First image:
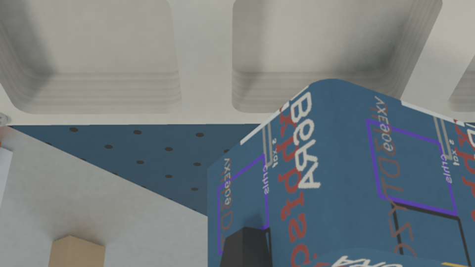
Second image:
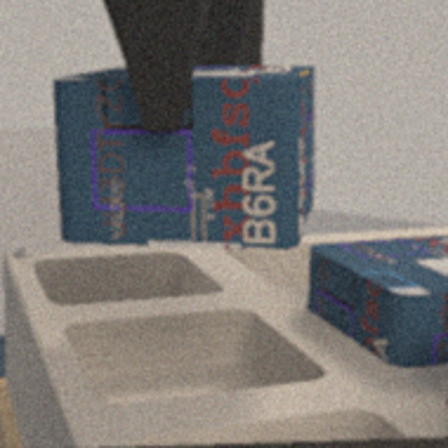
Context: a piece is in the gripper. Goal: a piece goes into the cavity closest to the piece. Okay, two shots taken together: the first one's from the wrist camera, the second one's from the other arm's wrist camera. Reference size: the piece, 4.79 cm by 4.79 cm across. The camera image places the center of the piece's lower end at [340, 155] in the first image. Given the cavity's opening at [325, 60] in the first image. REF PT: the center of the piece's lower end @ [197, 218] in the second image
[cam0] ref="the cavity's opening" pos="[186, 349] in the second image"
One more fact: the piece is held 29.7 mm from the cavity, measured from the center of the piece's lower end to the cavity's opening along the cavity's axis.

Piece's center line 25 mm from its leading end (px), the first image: [354, 262]
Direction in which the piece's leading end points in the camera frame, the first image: [-0.03, -0.87, 0.49]
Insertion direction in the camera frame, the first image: [-0.02, -0.85, 0.53]
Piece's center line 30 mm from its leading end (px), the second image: [194, 80]
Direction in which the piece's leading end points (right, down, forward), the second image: [0.02, 0.98, 0.19]
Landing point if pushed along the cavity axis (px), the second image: [195, 348]
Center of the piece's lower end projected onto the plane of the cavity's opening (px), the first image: [326, 55]
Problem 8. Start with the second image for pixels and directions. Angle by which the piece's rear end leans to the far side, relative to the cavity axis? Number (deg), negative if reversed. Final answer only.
-1
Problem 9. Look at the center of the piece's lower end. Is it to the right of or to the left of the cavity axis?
Right
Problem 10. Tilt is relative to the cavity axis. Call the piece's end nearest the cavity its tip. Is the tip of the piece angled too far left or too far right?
Too far right
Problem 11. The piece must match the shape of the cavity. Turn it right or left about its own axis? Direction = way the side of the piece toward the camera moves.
Right
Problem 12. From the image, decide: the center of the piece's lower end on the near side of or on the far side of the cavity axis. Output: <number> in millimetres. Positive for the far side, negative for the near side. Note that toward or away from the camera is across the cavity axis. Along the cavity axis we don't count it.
0.5
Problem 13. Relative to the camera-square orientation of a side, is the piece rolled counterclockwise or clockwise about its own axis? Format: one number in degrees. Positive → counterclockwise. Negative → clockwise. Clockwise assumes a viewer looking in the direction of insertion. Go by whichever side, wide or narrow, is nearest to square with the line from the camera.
-12
